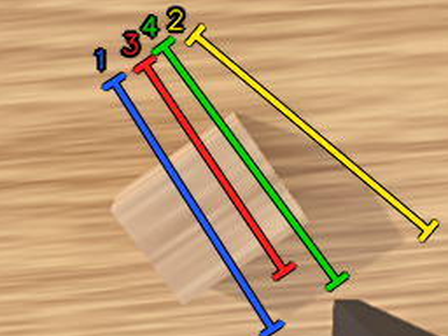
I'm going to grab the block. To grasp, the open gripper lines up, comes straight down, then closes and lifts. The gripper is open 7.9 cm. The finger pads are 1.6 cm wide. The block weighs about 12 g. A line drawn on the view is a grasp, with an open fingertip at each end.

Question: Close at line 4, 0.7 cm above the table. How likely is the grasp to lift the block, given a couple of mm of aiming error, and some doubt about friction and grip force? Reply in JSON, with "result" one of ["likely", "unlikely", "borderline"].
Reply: {"result": "likely"}
